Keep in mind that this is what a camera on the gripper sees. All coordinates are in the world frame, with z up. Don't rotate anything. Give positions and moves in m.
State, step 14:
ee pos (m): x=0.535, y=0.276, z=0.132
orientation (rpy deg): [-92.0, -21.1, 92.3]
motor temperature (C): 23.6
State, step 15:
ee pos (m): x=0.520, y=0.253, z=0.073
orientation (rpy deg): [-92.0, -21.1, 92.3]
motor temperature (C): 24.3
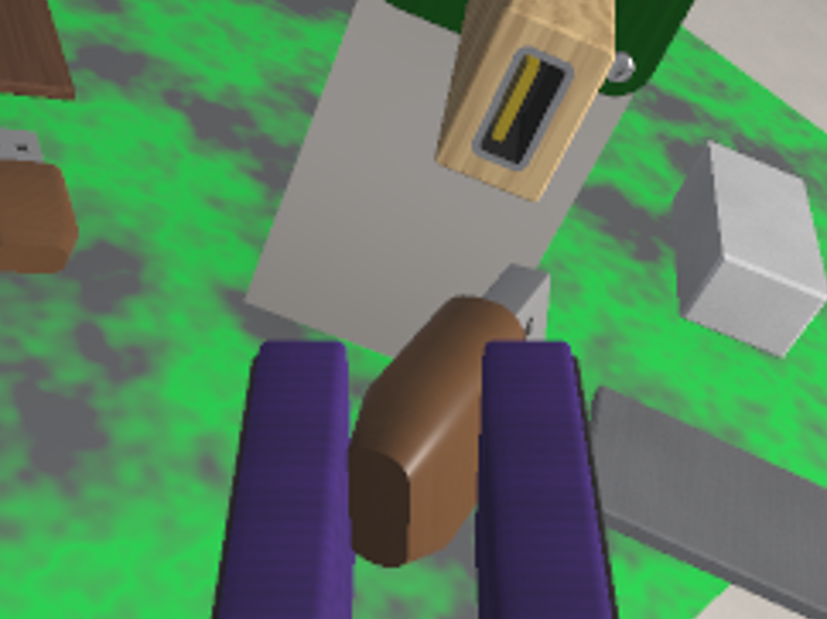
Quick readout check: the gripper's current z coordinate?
0.073
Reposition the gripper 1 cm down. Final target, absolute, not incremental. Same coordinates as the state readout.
x=0.520, y=0.253, z=0.063
